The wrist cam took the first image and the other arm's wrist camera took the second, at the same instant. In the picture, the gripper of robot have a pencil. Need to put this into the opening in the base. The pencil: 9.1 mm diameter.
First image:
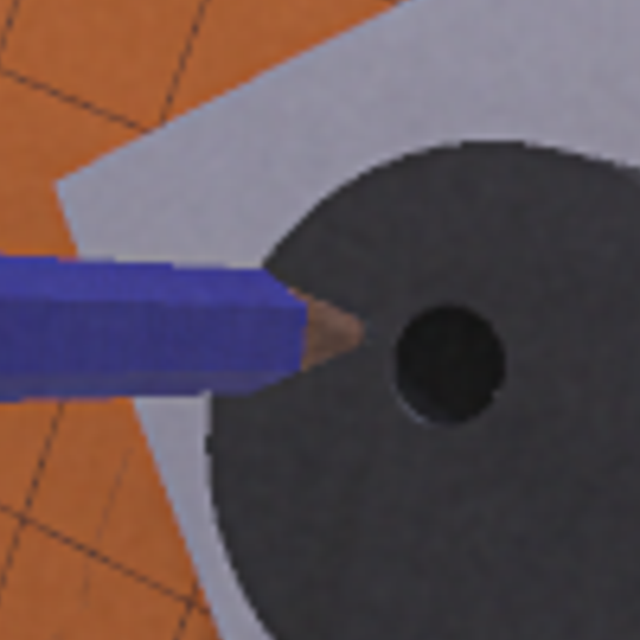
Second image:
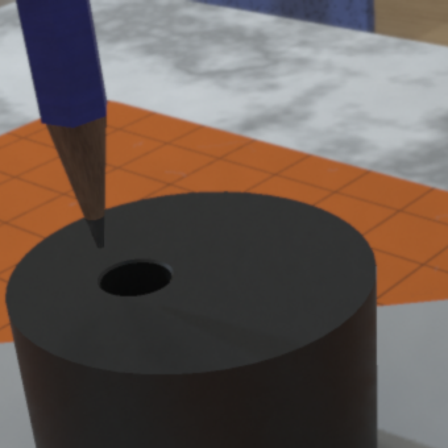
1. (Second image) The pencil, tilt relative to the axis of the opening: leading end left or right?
right
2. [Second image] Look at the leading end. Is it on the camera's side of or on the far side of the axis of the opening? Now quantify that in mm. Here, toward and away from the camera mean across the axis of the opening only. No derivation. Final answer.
camera's side, 2.0 mm
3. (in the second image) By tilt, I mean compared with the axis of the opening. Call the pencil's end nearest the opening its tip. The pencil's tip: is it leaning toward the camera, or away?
away
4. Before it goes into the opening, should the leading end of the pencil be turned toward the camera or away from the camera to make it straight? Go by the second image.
toward
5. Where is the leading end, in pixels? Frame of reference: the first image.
(374, 332)
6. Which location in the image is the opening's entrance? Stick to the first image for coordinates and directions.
(445, 365)
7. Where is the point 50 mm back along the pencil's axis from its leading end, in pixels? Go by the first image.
(11, 328)
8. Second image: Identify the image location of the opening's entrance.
(135, 277)
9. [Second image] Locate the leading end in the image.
(100, 246)
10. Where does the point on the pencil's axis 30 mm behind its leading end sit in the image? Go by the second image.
(58, 25)
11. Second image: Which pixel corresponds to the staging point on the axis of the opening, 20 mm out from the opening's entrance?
(117, 139)
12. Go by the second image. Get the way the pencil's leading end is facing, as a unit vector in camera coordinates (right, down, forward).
[0.08, 0.80, 0.59]
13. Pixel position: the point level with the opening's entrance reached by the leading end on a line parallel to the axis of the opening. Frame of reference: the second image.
(106, 288)
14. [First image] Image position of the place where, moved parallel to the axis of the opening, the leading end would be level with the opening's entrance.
(404, 332)
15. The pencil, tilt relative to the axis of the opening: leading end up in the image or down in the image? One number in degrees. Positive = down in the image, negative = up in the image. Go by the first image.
0
